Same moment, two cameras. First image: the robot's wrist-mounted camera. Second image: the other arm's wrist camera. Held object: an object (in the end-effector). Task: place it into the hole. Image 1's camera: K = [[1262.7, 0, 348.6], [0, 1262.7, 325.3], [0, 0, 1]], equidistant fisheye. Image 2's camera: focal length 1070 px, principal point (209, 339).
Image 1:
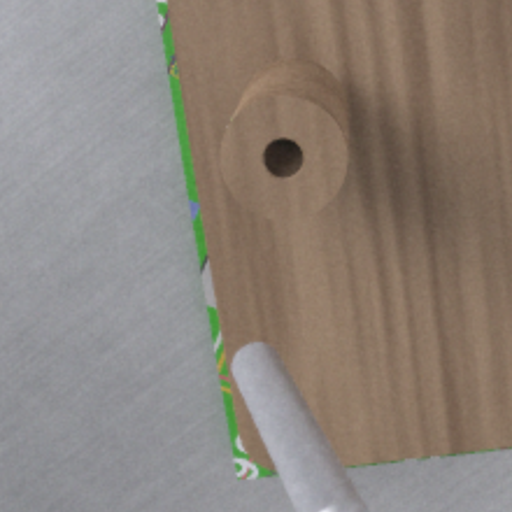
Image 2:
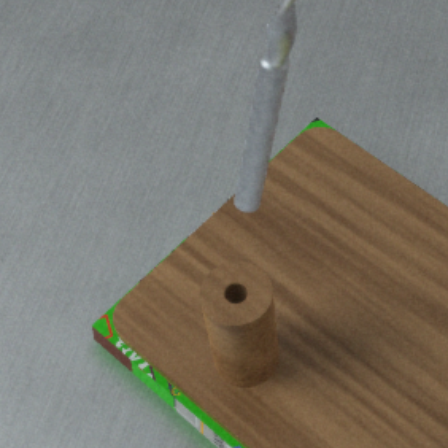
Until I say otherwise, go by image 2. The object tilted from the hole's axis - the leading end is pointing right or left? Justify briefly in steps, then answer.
Leading end at (246, 204)
30 mm back along its center line: (274, 65)
If it were straight, that would be at (232, 88)
The difference has a component of 45.4 px right
At about 6.86 px/mm, that's 45.4 / 6.86 = 6.6 mm
Its back end leans asin(6.6 / 30) = 13° that way, so its leading end points left
=> Left
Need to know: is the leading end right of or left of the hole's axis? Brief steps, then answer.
Leading end at (246, 204), hole at (236, 293)
Gap along the axis ≈ 43.5 mm
Pushed straight in, it lands at (261, 322)
Its miss has a component of 20.9 px right
Scale that way ≈ 4.82 px/mm
Offset = 20.9 / 4.82 = 4.3 mm
=> Right
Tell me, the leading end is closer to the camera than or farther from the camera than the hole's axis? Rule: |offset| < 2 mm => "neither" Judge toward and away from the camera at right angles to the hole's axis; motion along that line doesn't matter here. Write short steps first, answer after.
Image 2: leading end at (246, 204), hole at (236, 293)
Image 1: leading end at (255, 363), hole at (283, 158)
Let g be the gap along the axis, d the offset away from image 2's camera, and s the offset to the right in image 2
s ≈ 4.3 mm
In image 2 it looks 14.6 mm out along the axis: 0.49 g + 0.87 d - 0.02 s = 14.6
In image 1 it looks 18.3 mm out along the axis: 0.22 g - 0.92 d + 0.32 s = 18.3
Solving: g = 44.0 mm, d = -7.9 mm
=> Closer
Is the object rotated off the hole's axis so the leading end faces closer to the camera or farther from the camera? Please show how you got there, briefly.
Leading end at (246, 204)
30 mm back along its center line: (274, 65)
If it were straight, that would be at (232, 88)
The difference has a component of 21.1 px farther from the camera
At about 5.35 px/mm, that's 21.1 / 5.35 = 3.9 mm
Its back end leans asin(3.9 / 30) = 7° that way, so its leading end points closer to the camera
=> Closer
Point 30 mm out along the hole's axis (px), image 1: (268, 226)
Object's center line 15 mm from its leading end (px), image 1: (291, 434)
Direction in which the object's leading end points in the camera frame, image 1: [-0.26, -0.34, 0.90]
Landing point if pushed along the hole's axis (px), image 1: (280, 230)
